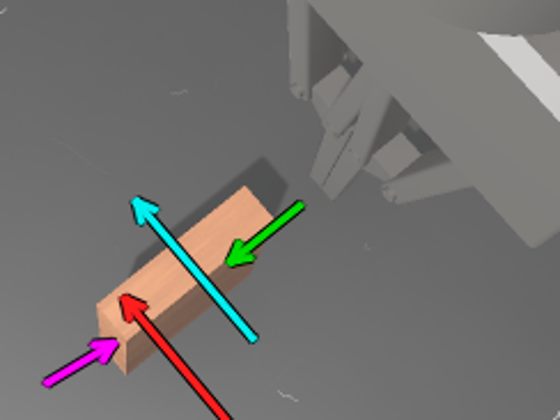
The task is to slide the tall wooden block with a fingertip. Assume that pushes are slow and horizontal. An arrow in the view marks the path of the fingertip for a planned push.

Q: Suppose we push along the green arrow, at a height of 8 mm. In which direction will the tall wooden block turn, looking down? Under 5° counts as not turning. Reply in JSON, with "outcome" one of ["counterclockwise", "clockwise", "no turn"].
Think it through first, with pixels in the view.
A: The push goes from [300, 205] to [230, 261].
In the view, it goes mostly left.
The center of mass is at [180, 288]. Projected to the push's height, it's at [176, 305].
The push's line passes through the center of mass.
Pushing left, through the center of mass, slides it with almost no turn.
Answer: {"outcome": "no turn"}
